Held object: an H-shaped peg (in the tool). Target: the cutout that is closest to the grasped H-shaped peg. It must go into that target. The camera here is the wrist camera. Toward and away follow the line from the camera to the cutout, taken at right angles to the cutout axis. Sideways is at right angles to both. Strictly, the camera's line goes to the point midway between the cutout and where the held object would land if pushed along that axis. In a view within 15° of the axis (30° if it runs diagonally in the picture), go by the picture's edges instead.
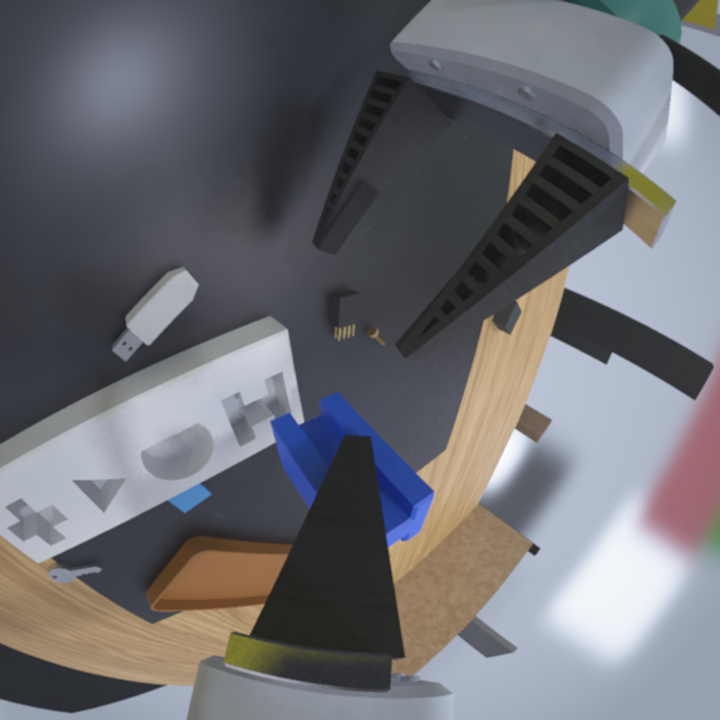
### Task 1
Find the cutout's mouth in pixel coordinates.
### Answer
x=259, y=410
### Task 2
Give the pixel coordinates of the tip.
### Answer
x=307, y=429
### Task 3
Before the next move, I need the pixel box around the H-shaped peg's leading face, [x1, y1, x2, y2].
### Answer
[273, 395, 336, 461]
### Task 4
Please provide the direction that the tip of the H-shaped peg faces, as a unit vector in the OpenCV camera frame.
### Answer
[-0.57, -0.49, 0.66]
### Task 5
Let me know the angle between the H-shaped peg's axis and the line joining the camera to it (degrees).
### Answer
51°
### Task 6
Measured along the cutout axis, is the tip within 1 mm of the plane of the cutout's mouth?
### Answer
No
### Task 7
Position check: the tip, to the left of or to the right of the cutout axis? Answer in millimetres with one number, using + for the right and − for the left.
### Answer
+11
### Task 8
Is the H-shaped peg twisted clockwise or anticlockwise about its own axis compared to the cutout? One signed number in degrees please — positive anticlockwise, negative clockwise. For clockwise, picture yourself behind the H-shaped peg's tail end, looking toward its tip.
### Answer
-1
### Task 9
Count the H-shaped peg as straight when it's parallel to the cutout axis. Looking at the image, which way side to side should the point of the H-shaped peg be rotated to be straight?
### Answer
Left
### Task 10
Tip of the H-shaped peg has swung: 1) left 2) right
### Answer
2
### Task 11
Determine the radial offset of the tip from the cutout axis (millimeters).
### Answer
12 mm
